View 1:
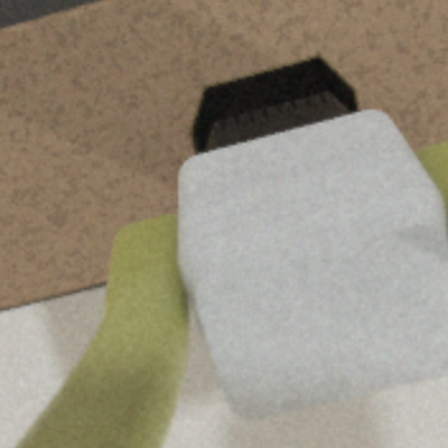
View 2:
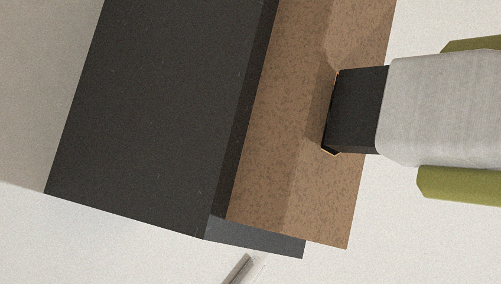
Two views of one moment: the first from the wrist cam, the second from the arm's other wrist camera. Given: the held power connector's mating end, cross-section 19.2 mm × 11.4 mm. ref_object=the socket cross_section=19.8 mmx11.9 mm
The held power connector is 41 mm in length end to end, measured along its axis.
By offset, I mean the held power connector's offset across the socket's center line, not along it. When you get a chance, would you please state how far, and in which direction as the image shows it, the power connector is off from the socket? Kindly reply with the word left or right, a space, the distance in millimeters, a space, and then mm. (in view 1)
right 0.9 mm
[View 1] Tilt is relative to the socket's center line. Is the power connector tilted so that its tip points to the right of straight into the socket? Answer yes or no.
no
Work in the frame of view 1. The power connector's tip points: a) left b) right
a
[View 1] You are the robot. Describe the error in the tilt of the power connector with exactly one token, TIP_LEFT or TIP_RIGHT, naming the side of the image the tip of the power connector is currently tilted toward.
TIP_LEFT
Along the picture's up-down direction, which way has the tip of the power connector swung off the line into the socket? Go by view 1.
Upward
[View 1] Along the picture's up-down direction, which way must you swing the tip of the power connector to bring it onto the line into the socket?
Downward
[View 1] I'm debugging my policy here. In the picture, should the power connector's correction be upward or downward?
Upward
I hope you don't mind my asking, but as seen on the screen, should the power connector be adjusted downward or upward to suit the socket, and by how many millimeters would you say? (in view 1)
Upward, 3.0 mm
